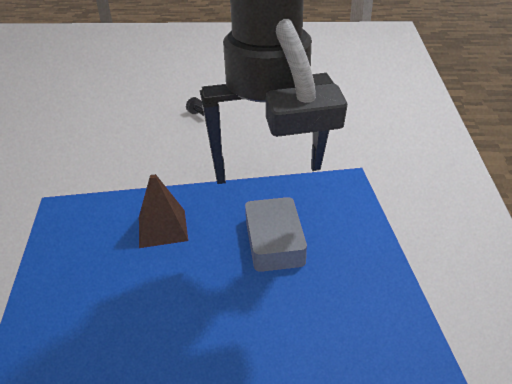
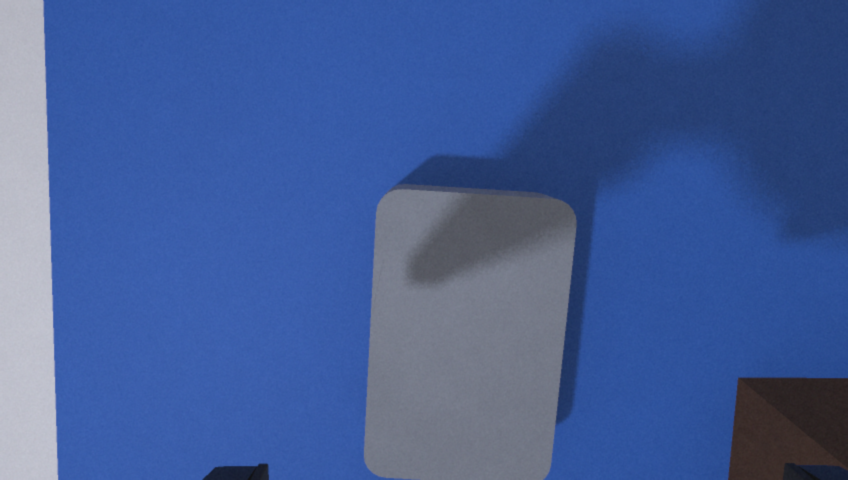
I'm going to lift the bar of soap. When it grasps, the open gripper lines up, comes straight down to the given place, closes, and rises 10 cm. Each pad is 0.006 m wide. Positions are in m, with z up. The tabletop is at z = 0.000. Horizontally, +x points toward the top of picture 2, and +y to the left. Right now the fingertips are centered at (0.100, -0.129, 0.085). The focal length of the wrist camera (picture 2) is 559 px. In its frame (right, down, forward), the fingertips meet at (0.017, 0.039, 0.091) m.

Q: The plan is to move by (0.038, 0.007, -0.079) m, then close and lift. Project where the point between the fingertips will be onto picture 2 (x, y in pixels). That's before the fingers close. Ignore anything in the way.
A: (454, 202)

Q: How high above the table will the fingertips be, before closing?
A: 0.006 m

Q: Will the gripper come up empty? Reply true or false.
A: false

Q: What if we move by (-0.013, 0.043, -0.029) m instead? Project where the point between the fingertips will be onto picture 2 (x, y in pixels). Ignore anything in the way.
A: (303, 458)

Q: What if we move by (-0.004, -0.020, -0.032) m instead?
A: (588, 412)

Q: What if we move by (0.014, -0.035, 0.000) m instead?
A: (750, 395)

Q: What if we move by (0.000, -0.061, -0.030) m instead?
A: (782, 399)

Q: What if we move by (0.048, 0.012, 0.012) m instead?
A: (458, 189)

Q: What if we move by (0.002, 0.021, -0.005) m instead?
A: (399, 452)

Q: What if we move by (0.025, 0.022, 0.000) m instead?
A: (386, 334)
